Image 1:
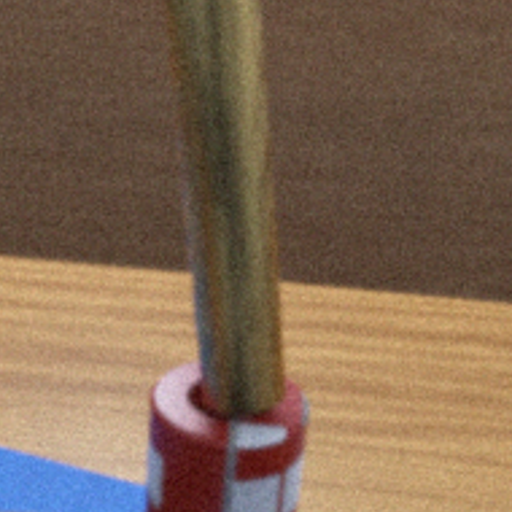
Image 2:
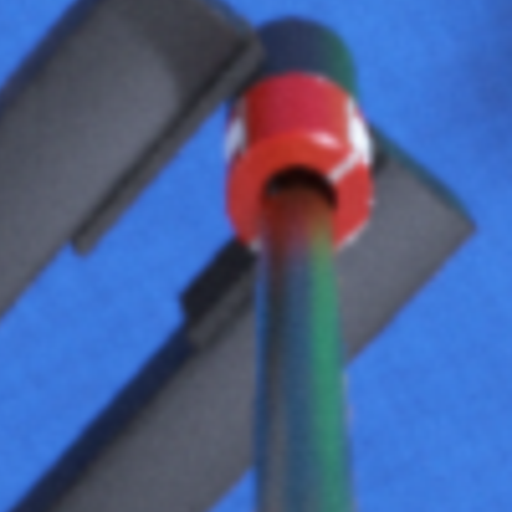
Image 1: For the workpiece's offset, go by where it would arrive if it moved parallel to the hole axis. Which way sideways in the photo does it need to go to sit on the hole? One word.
left
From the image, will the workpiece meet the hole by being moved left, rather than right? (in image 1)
Yes
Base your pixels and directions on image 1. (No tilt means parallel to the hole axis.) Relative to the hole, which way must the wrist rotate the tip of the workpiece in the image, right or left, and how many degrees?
Left, 9 degrees
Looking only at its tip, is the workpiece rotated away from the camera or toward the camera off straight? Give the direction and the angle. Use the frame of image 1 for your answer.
Toward the camera, 7°
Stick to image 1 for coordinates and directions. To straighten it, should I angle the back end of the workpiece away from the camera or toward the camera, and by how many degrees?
Toward the camera, 7 degrees
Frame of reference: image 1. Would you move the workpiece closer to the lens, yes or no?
No
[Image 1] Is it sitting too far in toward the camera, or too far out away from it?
Too far in toward the camera
